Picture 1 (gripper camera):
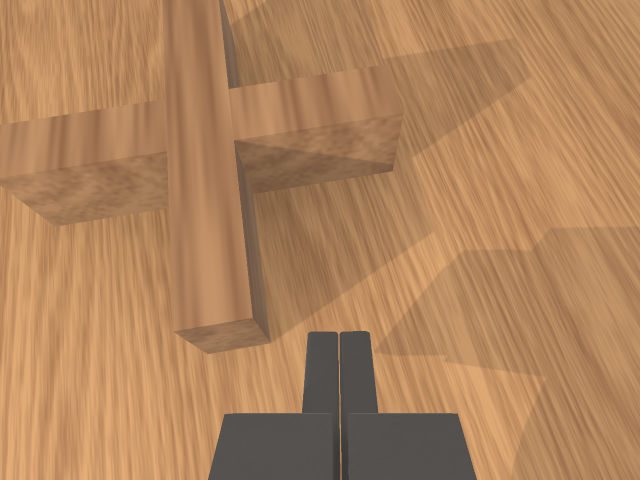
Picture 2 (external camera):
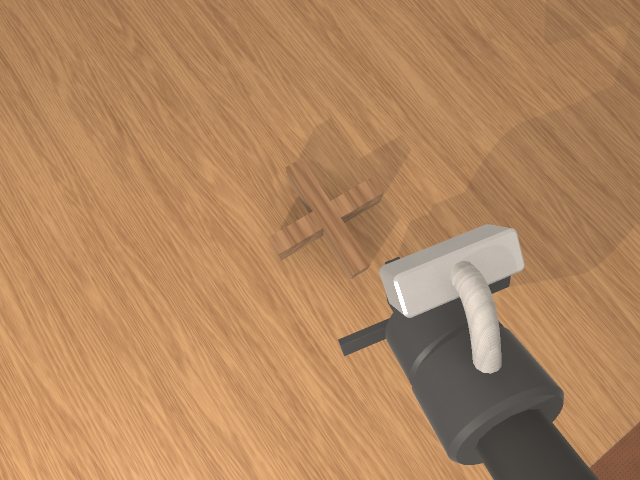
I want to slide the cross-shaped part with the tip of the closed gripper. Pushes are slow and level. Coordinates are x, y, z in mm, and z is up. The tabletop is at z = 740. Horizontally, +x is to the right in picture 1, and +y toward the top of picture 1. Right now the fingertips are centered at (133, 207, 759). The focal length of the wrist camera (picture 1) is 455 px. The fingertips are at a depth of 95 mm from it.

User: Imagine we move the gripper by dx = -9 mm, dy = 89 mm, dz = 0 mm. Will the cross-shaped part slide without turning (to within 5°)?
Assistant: No

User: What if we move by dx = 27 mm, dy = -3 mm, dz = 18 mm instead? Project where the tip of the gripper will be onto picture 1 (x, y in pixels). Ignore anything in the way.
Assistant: (496, 345)
